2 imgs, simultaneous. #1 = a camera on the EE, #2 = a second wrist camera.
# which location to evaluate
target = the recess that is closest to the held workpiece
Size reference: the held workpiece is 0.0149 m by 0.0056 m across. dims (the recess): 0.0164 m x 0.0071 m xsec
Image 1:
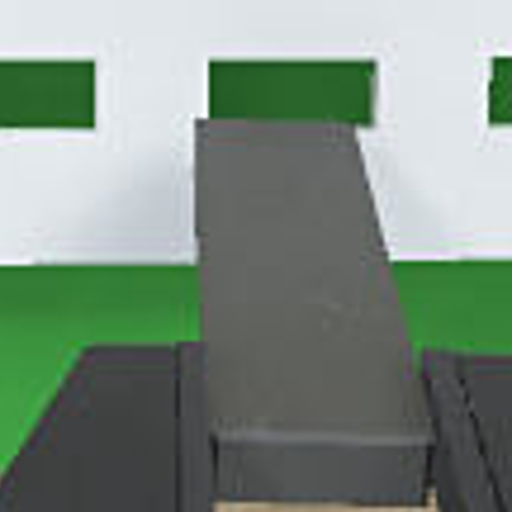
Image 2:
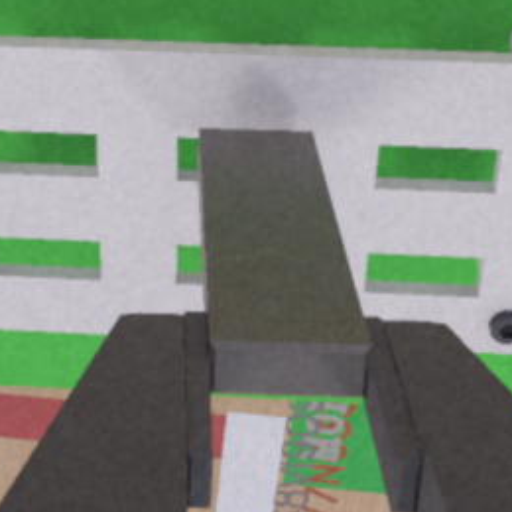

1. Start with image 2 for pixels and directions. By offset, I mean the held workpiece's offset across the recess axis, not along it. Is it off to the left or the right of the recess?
right

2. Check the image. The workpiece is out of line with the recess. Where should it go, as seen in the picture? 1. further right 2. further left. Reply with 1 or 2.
2

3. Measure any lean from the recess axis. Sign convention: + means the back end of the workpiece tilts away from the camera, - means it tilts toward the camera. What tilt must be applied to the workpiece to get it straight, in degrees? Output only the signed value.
+12

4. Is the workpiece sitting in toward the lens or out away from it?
in

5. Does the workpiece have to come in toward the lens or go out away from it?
out

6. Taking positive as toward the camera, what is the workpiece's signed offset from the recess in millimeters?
+4.4 mm

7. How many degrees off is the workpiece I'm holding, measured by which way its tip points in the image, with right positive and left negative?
-4°
